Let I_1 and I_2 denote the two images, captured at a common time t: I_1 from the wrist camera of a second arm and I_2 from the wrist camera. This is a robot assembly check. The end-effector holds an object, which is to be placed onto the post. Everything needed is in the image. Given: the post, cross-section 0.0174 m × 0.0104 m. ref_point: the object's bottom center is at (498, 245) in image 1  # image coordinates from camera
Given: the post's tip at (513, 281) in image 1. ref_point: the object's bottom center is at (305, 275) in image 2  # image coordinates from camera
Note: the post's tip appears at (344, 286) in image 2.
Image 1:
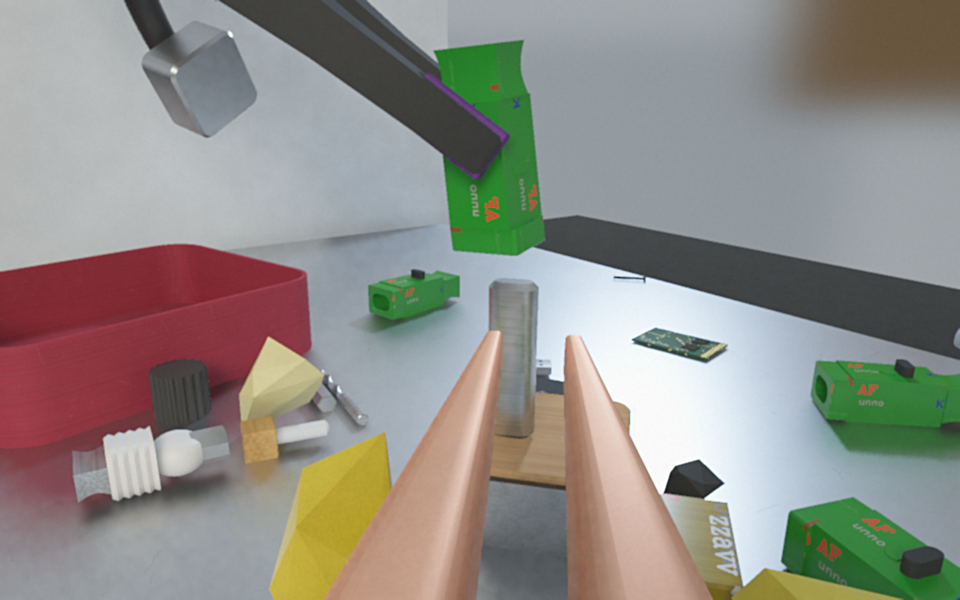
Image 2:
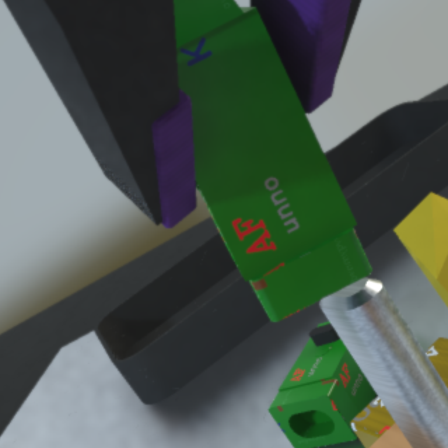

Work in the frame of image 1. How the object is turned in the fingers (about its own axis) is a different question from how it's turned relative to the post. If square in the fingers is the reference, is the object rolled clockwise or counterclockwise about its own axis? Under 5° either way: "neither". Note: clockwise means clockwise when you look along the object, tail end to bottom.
clockwise
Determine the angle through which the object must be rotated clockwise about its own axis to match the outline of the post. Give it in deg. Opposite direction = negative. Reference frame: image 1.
-21
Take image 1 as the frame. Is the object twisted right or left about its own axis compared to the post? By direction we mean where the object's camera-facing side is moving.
left
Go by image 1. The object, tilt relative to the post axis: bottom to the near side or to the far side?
far side
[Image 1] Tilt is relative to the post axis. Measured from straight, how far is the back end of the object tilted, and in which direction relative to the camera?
4°, toward the camera
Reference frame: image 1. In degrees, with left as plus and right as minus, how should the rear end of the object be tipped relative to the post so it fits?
-6°
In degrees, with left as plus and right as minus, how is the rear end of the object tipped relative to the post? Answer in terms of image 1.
+6°
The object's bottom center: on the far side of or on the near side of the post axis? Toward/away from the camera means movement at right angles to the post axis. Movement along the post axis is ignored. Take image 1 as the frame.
far side
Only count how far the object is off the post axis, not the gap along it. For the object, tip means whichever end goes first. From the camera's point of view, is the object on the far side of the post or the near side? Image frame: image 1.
The far side
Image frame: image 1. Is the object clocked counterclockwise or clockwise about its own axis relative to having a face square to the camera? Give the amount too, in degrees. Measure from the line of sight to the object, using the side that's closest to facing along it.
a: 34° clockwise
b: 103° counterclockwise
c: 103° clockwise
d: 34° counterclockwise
a
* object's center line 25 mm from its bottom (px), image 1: (491, 174)
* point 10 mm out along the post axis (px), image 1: (514, 252)
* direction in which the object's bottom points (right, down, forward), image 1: [0.11, 0.93, 0.35]
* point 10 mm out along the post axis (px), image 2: (320, 247)
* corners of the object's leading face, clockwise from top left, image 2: (247, 277), (333, 233), (375, 272), (273, 325)
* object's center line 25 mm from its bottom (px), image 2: (250, 160)
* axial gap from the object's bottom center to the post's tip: 10 mm
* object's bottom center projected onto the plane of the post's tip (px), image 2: (332, 316)
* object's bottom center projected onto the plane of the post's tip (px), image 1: (498, 273)
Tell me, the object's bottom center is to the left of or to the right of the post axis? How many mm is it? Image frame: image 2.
5 mm left
